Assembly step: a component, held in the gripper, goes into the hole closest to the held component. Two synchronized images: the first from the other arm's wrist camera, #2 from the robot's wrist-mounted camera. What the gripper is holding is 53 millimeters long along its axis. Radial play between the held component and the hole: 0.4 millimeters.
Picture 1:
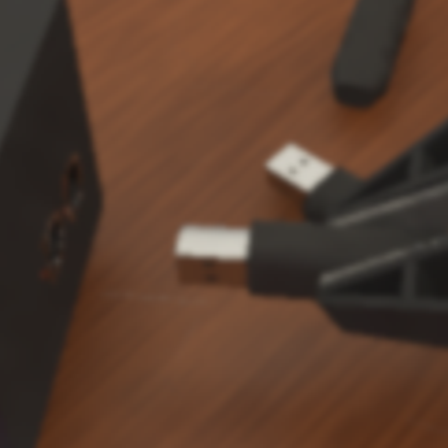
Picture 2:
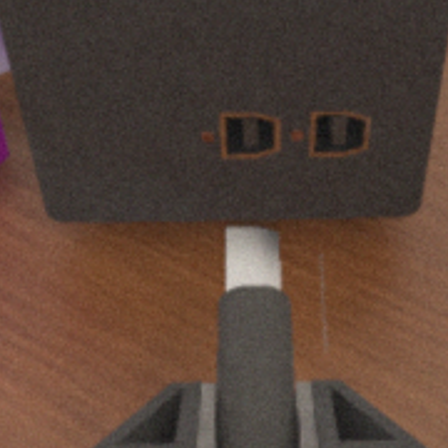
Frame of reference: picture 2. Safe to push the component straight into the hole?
Yes. It's lined up and straight, so slide it straight in.
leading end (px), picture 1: [180, 252]
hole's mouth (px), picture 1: [54, 243]
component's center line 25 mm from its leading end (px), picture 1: [327, 263]
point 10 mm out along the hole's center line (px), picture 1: [109, 247]
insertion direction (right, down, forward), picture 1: [-0.99, -0.09, 0.14]
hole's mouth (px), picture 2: [250, 135]
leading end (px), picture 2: [252, 243]
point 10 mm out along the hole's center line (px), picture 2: [251, 181]
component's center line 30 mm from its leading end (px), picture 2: [257, 432]
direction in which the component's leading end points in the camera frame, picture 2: [-0.01, -0.72, 0.70]
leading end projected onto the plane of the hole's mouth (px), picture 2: [251, 135]
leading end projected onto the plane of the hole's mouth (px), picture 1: [54, 243]
